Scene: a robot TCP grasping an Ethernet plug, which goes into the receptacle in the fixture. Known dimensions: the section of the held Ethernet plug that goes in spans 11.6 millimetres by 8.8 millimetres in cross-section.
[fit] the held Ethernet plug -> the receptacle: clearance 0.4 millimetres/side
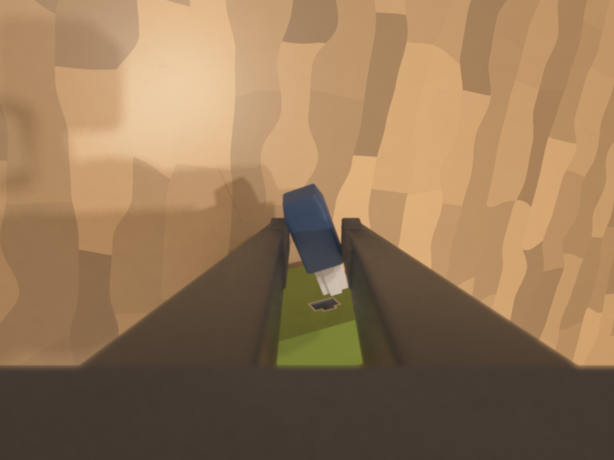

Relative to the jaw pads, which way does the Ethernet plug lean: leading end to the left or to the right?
Right
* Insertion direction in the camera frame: [0.06, 0.95, 0.30]

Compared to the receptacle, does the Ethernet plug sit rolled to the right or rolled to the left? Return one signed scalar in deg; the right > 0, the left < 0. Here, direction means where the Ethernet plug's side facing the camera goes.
-24

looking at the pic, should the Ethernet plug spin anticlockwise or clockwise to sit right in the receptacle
anticlockwise

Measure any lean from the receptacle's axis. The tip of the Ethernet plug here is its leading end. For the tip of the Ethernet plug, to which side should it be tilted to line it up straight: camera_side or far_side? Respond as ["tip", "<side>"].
["tip", "camera_side"]

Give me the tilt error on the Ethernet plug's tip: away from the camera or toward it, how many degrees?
Away from the camera, 12°
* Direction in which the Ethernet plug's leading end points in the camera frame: [0.33, 0.83, 0.45]
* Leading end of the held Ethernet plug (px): (335, 287)
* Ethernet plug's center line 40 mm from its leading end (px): (305, 211)
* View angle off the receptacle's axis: 63 deg

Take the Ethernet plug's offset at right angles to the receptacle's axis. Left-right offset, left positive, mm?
-5.5 mm

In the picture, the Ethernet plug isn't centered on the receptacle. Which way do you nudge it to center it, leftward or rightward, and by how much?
Leftward, 5.5 mm
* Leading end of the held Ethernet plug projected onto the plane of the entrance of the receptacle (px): (336, 313)

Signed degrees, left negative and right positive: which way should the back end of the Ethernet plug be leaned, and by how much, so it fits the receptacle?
+16°

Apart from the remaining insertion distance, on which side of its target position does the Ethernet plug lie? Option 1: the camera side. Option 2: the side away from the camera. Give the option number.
1
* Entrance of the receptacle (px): (324, 304)
